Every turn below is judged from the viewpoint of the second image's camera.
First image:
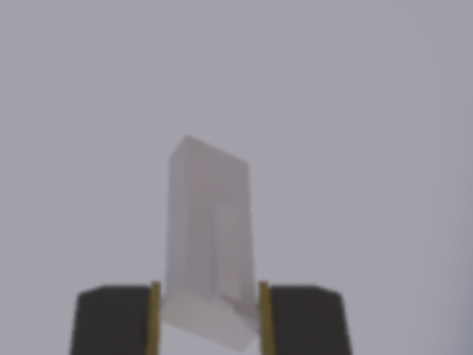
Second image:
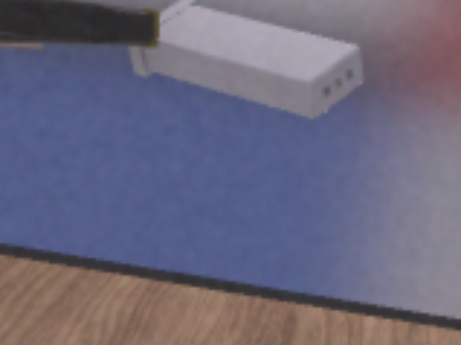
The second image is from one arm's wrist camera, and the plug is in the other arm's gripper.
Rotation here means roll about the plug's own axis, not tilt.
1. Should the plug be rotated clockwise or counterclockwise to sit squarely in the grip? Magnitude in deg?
Clockwise, 29.5 degrees

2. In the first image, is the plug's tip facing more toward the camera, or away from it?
Away
